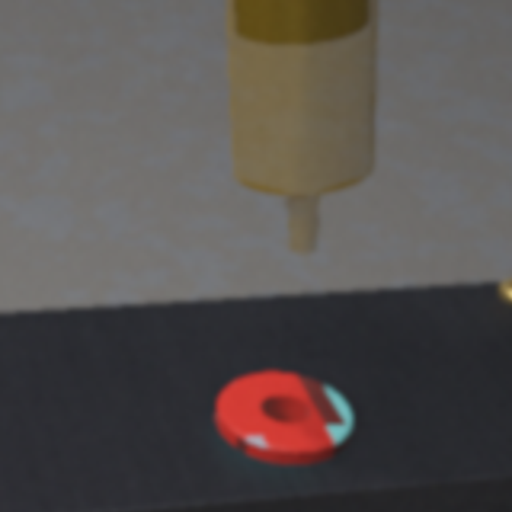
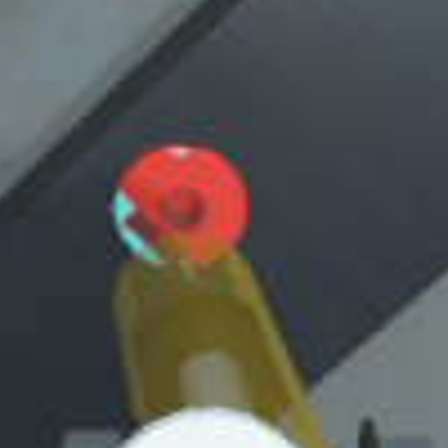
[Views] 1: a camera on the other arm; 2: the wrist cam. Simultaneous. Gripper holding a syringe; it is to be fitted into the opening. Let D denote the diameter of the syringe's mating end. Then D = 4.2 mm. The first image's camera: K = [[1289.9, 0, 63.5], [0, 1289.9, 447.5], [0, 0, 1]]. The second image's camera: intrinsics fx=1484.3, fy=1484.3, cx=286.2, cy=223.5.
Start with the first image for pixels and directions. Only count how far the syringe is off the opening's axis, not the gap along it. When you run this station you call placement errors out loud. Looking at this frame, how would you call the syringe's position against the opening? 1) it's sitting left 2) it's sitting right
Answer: 1

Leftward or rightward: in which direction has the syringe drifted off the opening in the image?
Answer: Leftward

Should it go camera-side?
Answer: No.

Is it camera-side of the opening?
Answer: Yes.

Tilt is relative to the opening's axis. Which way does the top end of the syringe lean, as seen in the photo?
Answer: Left

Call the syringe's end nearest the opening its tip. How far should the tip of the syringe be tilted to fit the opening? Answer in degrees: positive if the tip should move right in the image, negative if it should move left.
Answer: -9°

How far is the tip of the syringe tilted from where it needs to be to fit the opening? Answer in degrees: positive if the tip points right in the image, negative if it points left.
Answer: +9°
